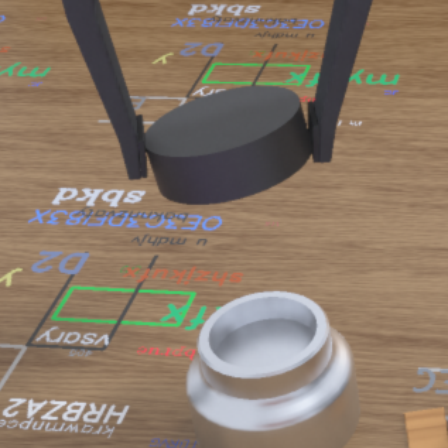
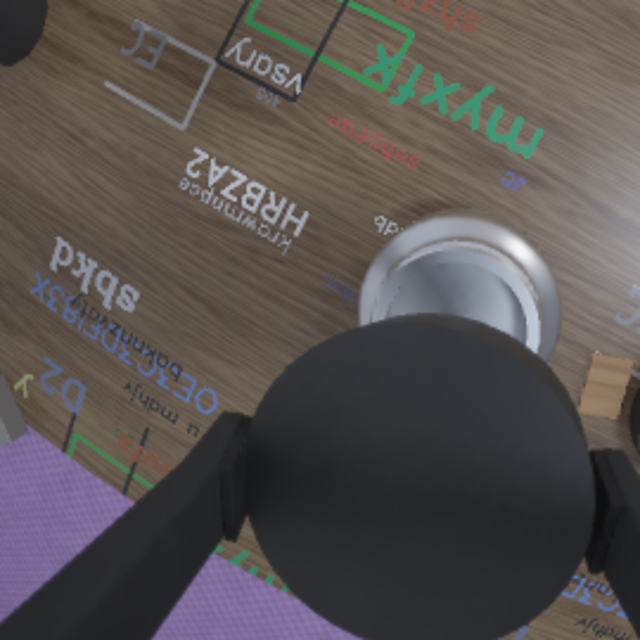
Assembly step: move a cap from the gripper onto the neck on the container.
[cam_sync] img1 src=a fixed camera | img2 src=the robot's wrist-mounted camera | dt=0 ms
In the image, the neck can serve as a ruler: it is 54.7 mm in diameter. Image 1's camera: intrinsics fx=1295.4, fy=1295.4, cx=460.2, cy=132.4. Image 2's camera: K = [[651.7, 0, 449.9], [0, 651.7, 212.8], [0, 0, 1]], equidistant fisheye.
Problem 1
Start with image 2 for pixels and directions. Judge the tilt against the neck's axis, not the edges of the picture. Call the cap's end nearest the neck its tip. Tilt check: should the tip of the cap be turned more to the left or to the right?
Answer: left
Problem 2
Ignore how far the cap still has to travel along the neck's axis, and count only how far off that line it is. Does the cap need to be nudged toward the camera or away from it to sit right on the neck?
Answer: Toward it
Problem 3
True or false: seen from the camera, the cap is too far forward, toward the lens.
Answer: False
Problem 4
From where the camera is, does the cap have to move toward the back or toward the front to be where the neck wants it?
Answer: front
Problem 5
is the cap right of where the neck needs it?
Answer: yes
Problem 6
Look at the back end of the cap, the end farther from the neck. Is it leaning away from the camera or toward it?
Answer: Toward it
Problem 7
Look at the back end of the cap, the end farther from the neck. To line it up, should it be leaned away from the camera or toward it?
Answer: Away
